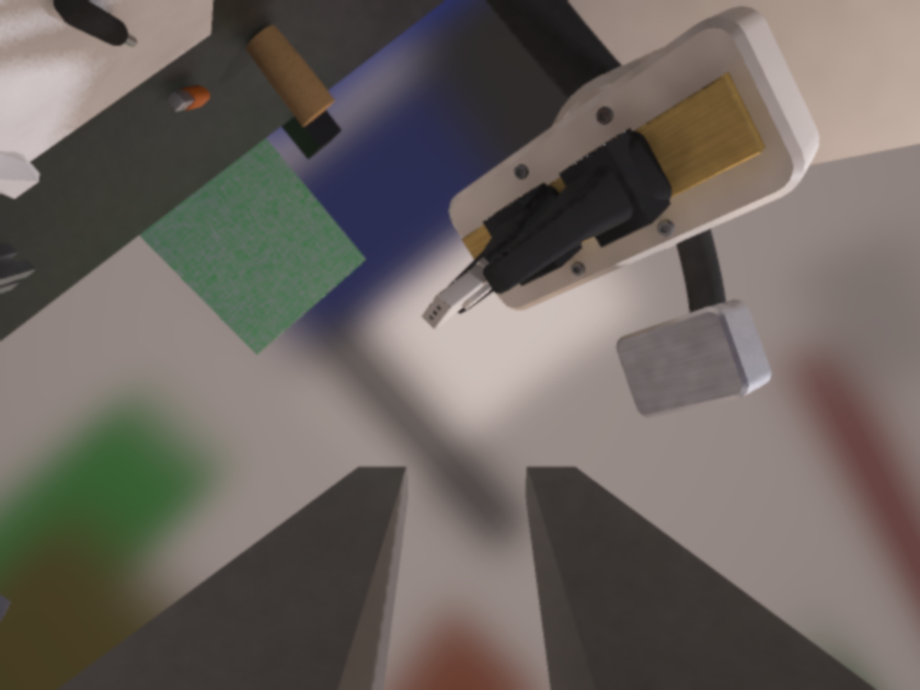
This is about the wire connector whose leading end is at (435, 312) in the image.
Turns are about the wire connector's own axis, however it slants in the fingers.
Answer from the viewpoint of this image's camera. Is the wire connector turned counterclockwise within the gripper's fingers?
Yes

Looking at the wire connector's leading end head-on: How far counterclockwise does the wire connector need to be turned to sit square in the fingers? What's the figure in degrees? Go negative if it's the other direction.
-18

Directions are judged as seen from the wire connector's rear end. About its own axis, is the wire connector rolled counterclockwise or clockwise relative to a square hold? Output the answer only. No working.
Clockwise
